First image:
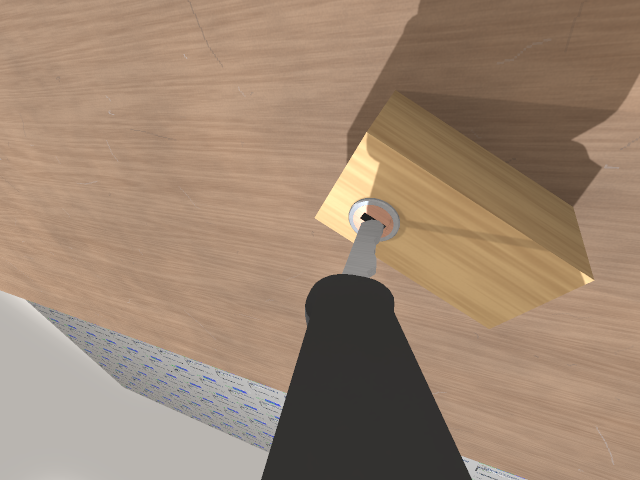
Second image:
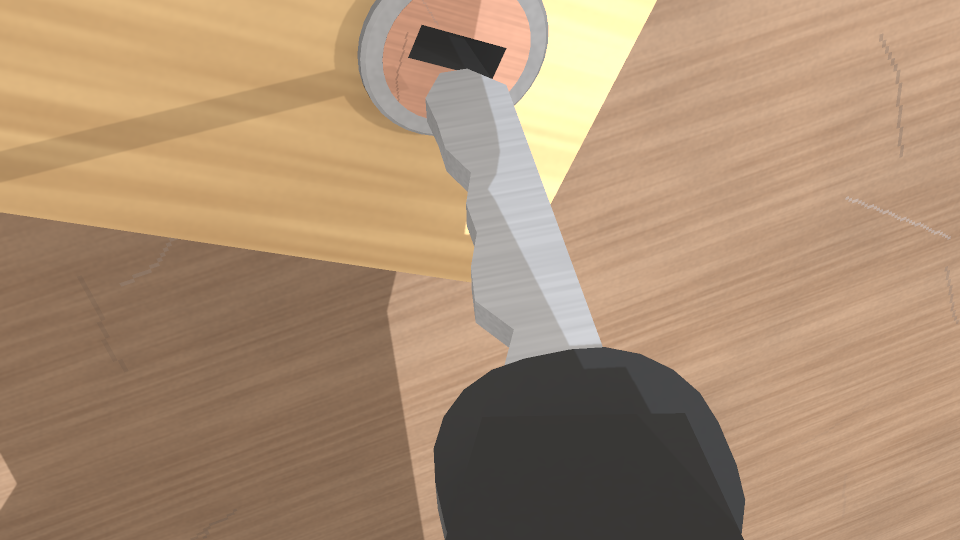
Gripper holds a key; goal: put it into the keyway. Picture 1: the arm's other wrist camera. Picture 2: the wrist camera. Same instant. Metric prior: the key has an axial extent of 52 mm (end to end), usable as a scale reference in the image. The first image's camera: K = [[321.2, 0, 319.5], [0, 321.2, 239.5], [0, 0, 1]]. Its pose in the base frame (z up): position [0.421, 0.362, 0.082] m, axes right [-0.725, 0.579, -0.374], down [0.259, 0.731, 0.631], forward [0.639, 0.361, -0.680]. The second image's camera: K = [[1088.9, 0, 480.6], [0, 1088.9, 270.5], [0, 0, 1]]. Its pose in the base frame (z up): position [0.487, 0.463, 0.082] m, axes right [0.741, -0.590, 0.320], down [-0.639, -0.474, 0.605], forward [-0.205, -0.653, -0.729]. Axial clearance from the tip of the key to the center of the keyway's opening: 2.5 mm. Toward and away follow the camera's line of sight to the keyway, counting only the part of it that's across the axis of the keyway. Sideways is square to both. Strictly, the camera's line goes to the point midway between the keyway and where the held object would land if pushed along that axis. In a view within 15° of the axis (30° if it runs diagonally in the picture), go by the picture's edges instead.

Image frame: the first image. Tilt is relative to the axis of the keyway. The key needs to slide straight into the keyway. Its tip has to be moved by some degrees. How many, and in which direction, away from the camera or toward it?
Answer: 12 degrees, toward the camera.
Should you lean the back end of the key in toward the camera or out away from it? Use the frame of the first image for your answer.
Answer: away
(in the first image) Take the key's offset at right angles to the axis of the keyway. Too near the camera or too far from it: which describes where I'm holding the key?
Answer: Too near the camera.
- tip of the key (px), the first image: (374, 223)
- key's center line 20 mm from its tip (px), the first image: (365, 255)
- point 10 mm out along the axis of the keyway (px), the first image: (364, 240)
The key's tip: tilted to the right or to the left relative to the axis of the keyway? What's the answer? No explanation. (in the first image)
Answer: left
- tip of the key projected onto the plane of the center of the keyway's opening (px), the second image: (445, 69)
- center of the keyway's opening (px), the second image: (457, 52)
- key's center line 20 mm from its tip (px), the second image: (506, 244)
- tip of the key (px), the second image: (453, 82)
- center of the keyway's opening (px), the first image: (372, 222)
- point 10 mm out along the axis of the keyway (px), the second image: (493, 106)
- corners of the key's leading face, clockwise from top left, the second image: (439, 73), (467, 68), (467, 91), (441, 96)
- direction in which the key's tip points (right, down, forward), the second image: [-0.23, -0.76, 0.61]
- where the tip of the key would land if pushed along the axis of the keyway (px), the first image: (376, 219)
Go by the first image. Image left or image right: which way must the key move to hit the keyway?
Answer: Image left
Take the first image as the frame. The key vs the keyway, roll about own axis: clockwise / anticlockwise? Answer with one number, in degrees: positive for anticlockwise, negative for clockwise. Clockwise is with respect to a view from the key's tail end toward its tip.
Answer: 28
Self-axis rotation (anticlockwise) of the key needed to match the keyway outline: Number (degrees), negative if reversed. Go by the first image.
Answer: -28
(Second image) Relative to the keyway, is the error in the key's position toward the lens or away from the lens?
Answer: Away from the lens
